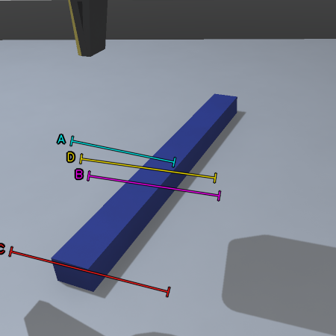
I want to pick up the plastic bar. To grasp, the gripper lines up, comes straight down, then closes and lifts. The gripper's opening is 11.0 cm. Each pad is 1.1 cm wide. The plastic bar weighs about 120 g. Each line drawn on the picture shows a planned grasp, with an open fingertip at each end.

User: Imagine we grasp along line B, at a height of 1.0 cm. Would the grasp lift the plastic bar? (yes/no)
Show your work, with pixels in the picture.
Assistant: Open fingertips: [88, 175] and [219, 195]
Way in: clear.
The fingers overlap it by 0.9 cm from their tips.
Width at the pads: 2.6 cm
Once gripped, the pads press on it about 5° from head-on.
Weight: about 120 g
Center of mass: [171, 163], 3.6 cm horizontally from the middle of where it's gripped
The pads can hold that.
Answer: yes
